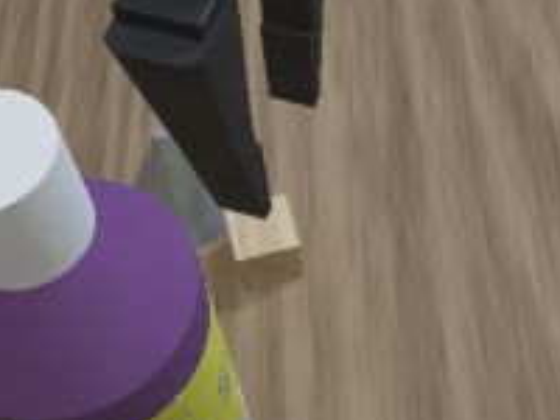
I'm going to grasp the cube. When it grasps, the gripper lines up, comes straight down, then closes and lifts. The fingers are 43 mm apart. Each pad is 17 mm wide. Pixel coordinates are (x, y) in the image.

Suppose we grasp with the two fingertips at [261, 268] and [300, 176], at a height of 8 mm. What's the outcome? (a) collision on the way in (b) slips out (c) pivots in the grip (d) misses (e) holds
a
